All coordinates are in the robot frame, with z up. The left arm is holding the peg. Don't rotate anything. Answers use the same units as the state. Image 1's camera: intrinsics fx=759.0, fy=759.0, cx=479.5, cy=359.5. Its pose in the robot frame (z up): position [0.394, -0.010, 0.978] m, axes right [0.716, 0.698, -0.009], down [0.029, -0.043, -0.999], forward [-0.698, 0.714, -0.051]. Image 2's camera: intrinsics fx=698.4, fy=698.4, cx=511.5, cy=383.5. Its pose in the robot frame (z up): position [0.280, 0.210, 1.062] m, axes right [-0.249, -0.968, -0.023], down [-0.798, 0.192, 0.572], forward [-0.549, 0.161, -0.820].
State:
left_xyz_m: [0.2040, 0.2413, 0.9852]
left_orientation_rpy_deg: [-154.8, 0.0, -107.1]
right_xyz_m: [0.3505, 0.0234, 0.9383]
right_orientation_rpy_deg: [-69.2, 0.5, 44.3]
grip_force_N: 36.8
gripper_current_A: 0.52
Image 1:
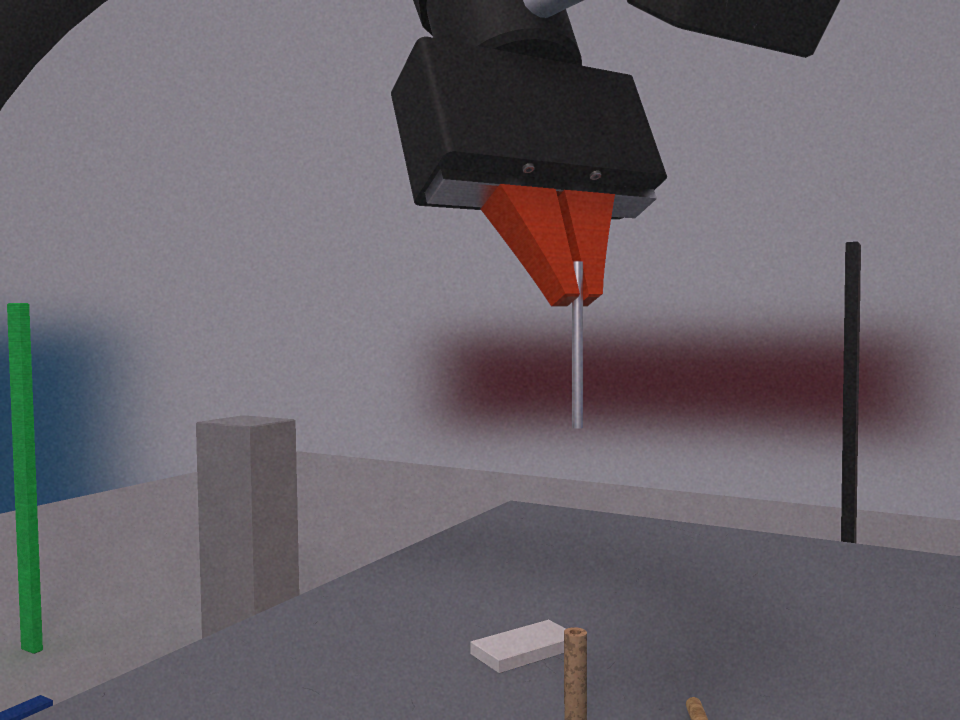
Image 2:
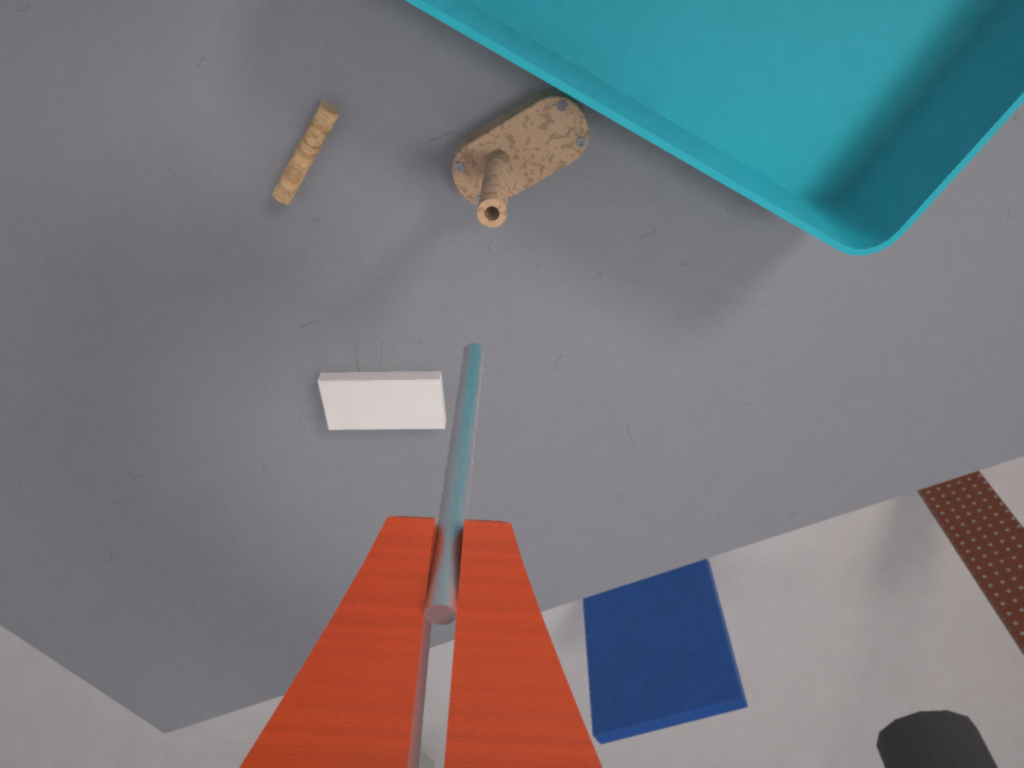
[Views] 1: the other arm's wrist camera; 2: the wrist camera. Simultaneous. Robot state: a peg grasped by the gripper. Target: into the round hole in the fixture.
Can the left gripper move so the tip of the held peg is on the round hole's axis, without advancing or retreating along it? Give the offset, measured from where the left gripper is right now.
[-0.0020, 0.0007, 0.0000]

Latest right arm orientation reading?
[-69.2, 0.5, 44.3]
